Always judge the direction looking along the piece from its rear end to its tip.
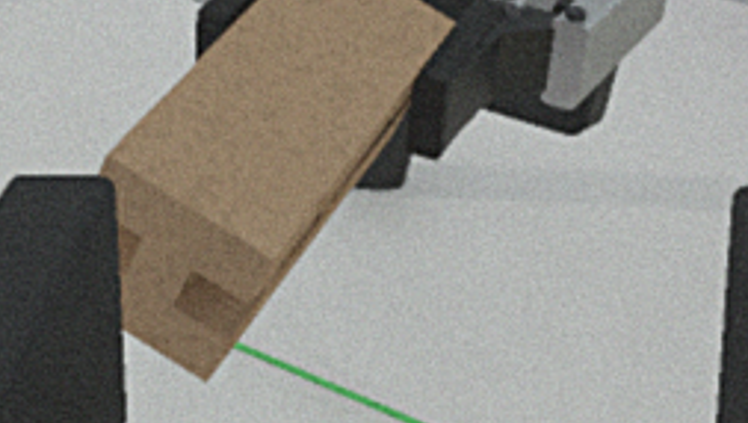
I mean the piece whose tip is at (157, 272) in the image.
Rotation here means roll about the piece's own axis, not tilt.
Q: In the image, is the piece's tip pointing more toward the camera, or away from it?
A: toward

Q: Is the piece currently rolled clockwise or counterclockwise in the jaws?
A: counterclockwise

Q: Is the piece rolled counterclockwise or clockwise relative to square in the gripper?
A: counterclockwise
